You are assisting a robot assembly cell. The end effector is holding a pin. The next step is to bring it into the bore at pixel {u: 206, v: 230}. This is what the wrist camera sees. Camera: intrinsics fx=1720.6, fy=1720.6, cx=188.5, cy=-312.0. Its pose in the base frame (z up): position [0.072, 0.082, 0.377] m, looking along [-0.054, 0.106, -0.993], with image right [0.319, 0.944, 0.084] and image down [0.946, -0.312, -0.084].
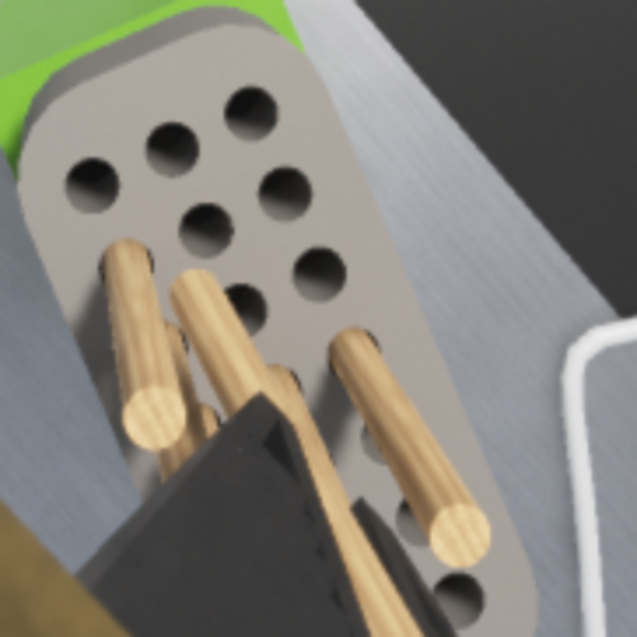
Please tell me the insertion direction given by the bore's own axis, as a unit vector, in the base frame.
[0.00, 0.00, -1.00]
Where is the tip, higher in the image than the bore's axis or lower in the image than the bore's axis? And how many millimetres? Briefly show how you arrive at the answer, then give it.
Tip at [194, 293], bore at [206, 230]
Gap along the axis ≈ 22.5 mm
Pushed straight in, it lands at [178, 244]
Its miss has a component of 13.3 px down in the image
Scale that way ≈ 8.52 px/mm
Offset = 13.3 / 8.52 = 1.6 mm
Answer: 1.6 mm lower
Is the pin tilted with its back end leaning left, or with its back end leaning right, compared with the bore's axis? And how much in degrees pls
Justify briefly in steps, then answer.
Tip at [194, 293]
50 mm back along its center line: [331, 549]
If it were straight, that would be at [249, 463]
The difference has a component of 82.9 px right
At about 12.64 px/mm, that's 82.9 / 12.64 = 6.6 mm
Its back end leans asin(6.6 / 50) = 8° that way, so its tip points left
Answer: 8 degrees right
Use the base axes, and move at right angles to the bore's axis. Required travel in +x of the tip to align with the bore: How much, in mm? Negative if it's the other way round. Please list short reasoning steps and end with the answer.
Move right ≈ 3.4 mm, along [0.32, 0.95, 0.00]
Move down in the image ≈ -1.6 mm, along [0.95, -0.32, 0.00]
x: 3.4 × 0.32 + -1.6 × 0.95 = -0.4 mm
Answer: -0.4
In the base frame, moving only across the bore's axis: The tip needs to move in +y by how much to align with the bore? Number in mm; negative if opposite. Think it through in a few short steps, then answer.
Move right ≈ 3.4 mm, along [0.32, 0.95, 0.00]
Move down in the image ≈ -1.6 mm, along [0.95, -0.32, 0.00]
y: 3.4 × 0.95 + -1.6 × -0.32 = 3.7 mm
Answer: 3.7
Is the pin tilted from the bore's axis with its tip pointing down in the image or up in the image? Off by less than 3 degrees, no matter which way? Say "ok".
up
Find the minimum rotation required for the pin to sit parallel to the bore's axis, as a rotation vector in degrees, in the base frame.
[5, -10, 0]
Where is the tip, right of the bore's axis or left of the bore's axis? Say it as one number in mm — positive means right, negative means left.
-3.4
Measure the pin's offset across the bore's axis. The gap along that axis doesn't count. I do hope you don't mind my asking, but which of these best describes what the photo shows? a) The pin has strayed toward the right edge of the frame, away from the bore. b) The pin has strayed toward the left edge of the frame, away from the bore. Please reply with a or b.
b
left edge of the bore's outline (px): [178, 230]
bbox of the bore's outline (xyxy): [178, 202, 233, 258]
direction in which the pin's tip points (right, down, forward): [-0.21, -0.06, 0.98]
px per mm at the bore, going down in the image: 8.5
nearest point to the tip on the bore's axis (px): [225, 278]
